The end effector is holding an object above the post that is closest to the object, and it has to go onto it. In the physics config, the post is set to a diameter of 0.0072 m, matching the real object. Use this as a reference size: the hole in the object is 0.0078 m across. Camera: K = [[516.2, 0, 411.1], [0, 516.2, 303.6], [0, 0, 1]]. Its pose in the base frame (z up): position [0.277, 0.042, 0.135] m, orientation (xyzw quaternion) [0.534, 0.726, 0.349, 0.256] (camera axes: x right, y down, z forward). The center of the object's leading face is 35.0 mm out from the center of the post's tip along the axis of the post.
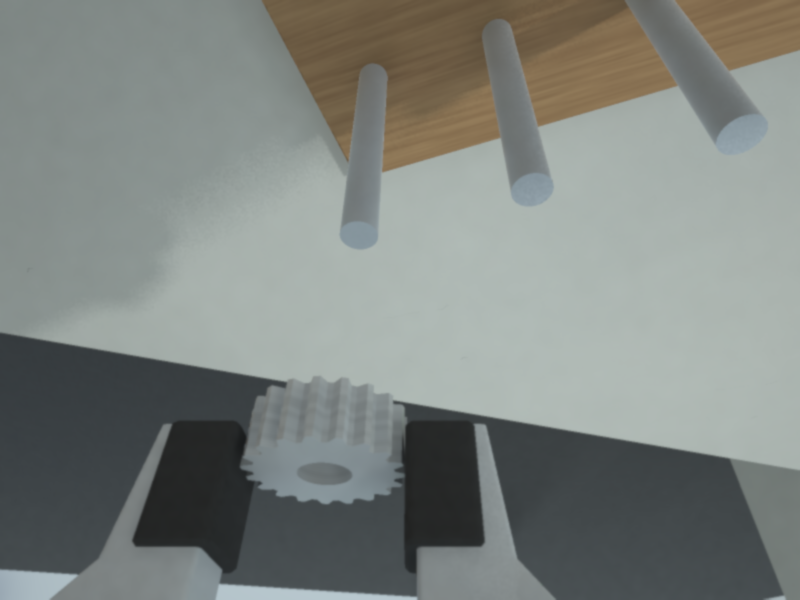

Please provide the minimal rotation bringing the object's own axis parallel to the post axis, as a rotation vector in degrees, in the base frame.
[-1, 2, 0]
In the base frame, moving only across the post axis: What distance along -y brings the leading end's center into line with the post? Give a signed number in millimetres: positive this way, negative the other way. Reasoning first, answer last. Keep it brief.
Move right ≈ 1.6 mm, along [-0.15, 0.99, 0.00]
Move farther from the camera ≈ -4.3 mm, along [0.99, 0.15, 0.00]
y: 1.6 × 0.99 + -4.3 × 0.15 = 0.9 mm
Answer: -0.9
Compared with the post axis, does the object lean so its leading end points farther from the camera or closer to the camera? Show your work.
If it were straight, the object would be seen about 64° from end-on
It's seen about 62° from end-on
Its back end leans 64 - 62 = 2° closer to the camera, so its leading end points farther from the camera
Answer: farther
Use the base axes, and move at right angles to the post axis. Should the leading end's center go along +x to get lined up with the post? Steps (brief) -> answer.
Move right ≈ 1.6 mm, along [-0.15, 0.99, 0.00]
Move farther from the camera ≈ -4.3 mm, along [0.99, 0.15, 0.00]
x: 1.6 × -0.15 + -4.3 × 0.99 = -4.5 mm
Answer: no
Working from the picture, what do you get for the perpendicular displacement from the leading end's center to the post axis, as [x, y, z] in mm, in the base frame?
[-4.5, 1.0, 0.0]
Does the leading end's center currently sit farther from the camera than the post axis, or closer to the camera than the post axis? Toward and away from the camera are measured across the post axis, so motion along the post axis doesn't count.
farther
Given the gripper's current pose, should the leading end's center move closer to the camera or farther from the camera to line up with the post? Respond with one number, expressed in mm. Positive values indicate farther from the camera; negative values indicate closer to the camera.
-4.3
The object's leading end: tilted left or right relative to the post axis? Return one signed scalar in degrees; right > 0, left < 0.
0
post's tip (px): (359, 235)
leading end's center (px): (331, 417)
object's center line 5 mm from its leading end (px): (327, 448)
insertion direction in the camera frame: [0.00, -0.78, 0.62]
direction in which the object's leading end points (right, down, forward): [0.00, -0.76, 0.65]
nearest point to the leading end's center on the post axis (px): (343, 404)
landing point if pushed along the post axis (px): (348, 250)
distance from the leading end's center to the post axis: 4.6 mm
